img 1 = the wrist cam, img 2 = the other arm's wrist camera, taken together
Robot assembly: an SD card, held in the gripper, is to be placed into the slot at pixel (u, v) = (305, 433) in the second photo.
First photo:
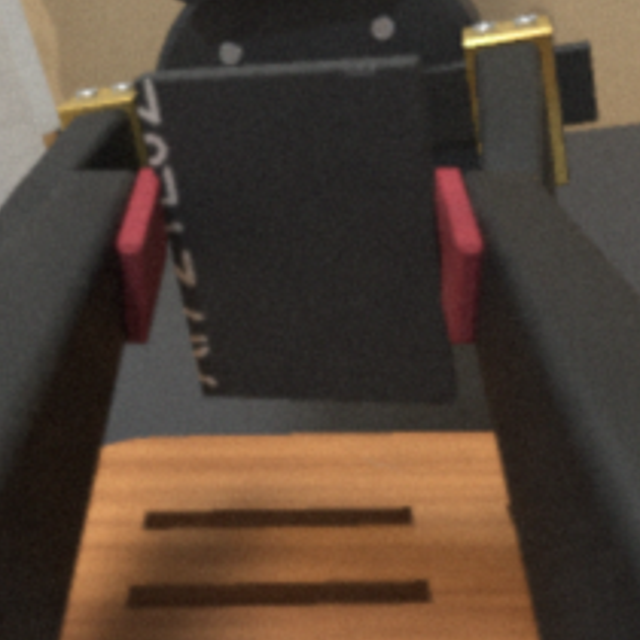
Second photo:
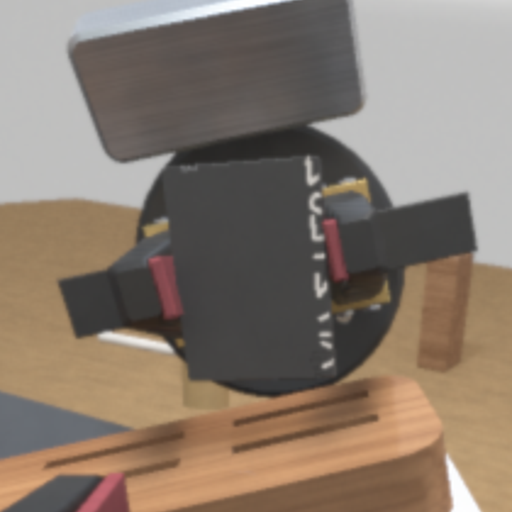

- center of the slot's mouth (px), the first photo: [278, 518]
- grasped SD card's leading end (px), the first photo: [327, 395]
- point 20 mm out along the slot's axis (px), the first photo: [276, 316]
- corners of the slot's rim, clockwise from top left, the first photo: [145, 510], [411, 506], [416, 525], [141, 530]
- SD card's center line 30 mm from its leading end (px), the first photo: [275, 91]
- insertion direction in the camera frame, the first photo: [0.01, 0.96, 0.26]
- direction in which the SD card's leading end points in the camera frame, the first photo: [0.15, 0.89, 0.42]
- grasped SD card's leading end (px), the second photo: [262, 379]
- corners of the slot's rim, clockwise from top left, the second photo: [231, 446], [376, 413], [380, 420], [231, 454]
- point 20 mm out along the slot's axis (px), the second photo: [277, 318]
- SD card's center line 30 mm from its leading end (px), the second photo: [241, 177]
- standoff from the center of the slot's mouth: 0.0115 m
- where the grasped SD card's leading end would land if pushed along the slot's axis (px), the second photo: [279, 443]
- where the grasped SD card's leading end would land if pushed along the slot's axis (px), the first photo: [327, 507]
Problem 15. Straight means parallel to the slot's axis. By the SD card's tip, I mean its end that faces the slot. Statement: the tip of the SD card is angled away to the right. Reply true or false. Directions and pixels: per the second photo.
false
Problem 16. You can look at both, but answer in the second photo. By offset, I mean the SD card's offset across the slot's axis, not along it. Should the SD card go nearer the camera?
No
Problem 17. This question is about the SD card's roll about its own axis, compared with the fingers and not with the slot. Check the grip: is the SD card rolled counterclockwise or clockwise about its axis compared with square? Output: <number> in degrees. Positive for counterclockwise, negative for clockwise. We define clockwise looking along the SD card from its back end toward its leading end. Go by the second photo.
-16
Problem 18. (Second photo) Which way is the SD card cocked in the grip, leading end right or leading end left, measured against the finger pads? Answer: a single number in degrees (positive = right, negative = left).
-9
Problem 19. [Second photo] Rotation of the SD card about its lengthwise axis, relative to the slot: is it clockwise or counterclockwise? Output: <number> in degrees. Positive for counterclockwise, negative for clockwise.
-17
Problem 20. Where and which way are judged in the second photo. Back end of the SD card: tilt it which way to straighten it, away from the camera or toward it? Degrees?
Toward the camera, 10°
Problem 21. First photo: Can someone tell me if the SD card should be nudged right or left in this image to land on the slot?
It should be nudged left.
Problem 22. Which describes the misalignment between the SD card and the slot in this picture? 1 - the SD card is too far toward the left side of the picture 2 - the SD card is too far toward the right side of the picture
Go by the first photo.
2
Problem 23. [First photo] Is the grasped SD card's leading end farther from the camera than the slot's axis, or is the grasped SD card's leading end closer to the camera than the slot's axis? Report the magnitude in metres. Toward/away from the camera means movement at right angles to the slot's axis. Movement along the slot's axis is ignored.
farther, 0.0019 m
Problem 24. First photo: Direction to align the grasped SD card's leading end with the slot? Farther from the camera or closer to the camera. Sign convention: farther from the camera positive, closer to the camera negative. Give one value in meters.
-0.0019
